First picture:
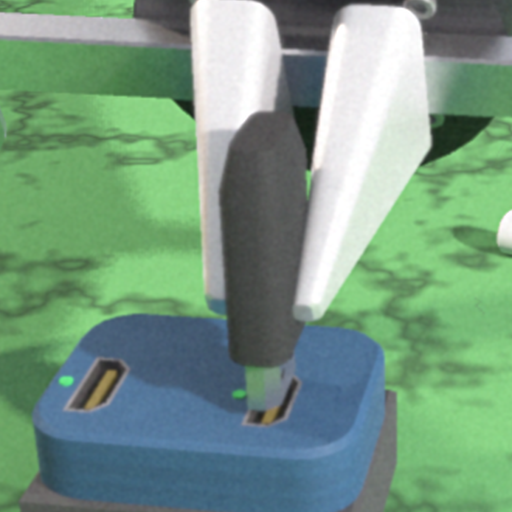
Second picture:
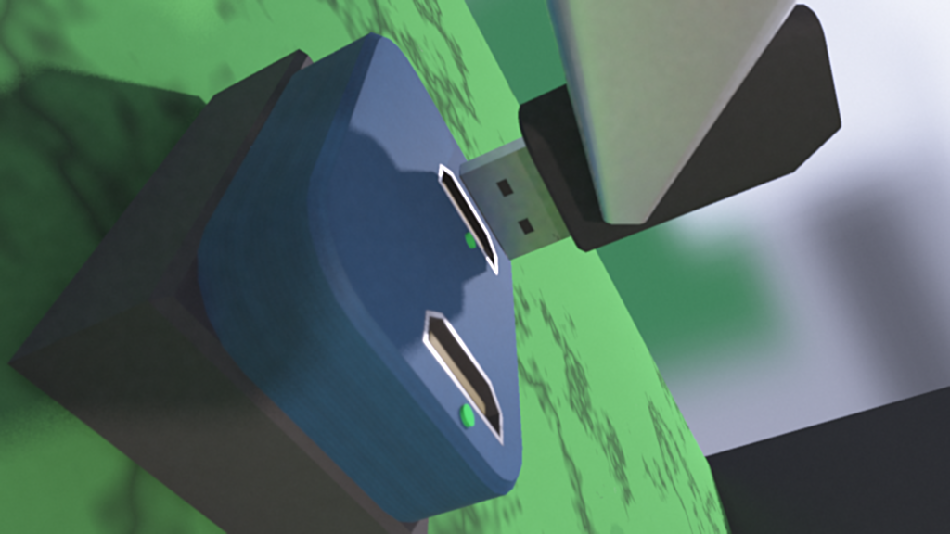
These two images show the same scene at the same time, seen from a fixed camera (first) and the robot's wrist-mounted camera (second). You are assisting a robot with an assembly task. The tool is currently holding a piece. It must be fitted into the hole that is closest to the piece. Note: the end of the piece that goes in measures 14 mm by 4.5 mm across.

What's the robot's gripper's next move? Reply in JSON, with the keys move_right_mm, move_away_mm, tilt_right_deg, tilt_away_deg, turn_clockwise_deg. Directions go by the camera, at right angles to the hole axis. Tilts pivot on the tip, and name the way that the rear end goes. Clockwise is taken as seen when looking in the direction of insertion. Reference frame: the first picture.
{"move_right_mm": 0.0, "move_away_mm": 0.1, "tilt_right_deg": 0, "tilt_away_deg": 0, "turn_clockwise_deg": 0}
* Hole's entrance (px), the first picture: x=274, y=398
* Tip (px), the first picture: x=273, y=387
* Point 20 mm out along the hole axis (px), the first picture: x=268, y=280
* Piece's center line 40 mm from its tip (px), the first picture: x=261, y=139
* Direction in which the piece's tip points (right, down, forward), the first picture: [0.00, 0.89, 0.46]
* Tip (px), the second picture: x=484, y=210
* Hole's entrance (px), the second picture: x=469, y=216
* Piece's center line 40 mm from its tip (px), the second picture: x=809, y=73
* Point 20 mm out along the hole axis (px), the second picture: x=618, y=153
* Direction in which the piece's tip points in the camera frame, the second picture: [-0.89, 0.36, 0.27]
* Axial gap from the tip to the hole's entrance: 2.1 mm
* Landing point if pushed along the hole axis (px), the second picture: x=469, y=216
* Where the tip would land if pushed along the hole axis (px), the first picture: x=274, y=398
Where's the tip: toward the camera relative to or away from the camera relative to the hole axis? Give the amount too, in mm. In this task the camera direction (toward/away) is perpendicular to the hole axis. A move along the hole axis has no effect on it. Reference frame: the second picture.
0.0 mm
